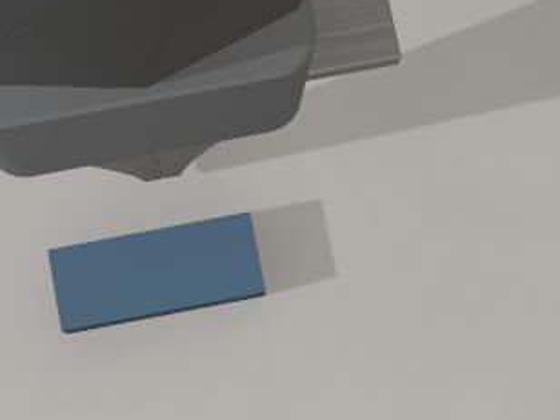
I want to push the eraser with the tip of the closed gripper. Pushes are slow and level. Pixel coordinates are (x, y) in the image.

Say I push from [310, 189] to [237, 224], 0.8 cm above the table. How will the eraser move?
It slides along with almost no turn.
